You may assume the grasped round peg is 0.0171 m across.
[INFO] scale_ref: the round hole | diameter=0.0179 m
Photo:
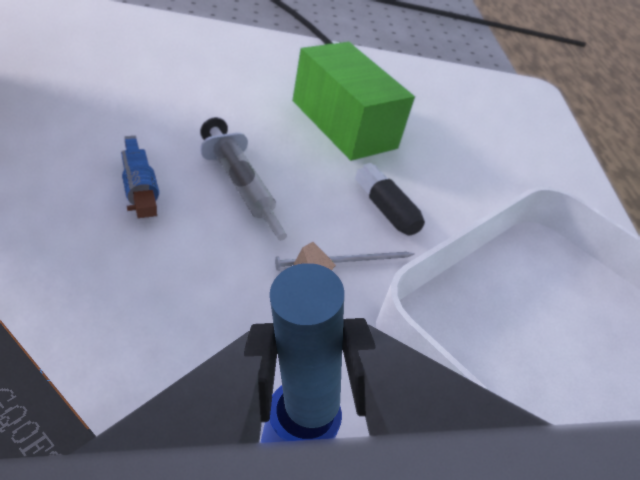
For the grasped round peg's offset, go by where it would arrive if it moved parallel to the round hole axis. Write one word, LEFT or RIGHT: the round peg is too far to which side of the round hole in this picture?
RIGHT

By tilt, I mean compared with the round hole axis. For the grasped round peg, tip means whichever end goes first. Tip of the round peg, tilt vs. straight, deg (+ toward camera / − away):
-8°

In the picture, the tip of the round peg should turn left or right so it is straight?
left

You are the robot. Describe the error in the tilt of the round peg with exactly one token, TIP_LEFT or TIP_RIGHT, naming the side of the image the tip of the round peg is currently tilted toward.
TIP_RIGHT

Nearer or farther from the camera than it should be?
farther

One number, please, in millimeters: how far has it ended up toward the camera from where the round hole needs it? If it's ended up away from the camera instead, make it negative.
-2.8 mm
